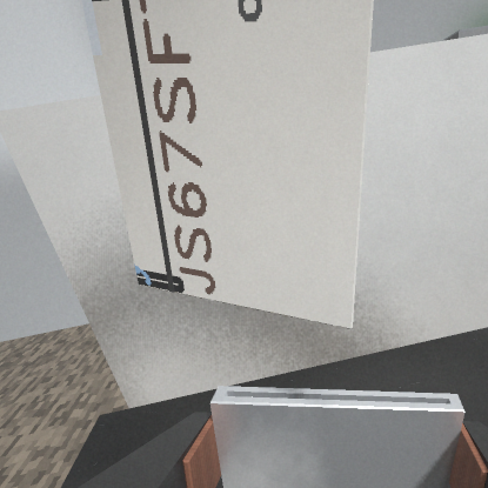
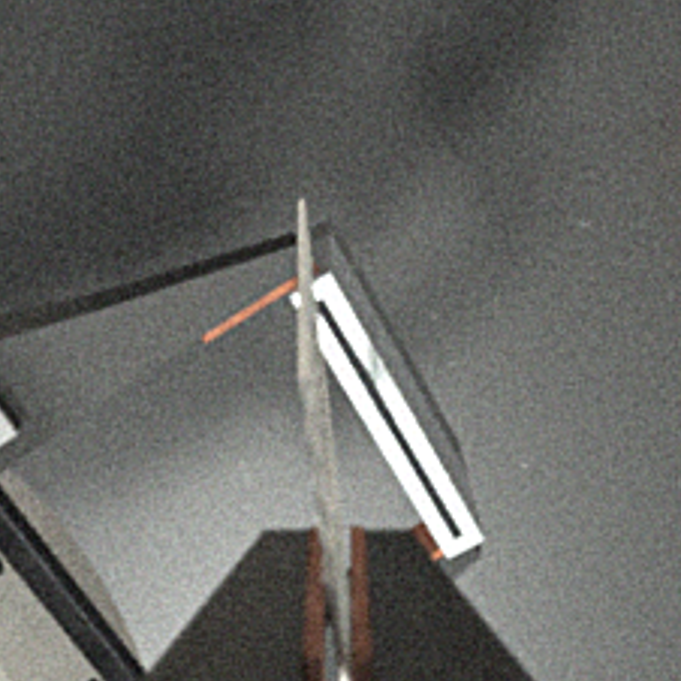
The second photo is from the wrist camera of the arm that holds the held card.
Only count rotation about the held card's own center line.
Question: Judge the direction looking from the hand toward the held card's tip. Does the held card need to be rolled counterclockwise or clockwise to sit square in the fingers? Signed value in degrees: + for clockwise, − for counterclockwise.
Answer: 6
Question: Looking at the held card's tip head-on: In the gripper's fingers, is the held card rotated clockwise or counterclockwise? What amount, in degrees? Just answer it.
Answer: 6° clockwise
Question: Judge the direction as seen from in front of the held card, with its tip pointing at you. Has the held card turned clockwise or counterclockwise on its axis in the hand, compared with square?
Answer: clockwise
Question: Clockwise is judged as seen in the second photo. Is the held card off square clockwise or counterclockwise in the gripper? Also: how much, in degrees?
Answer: 6° counterclockwise
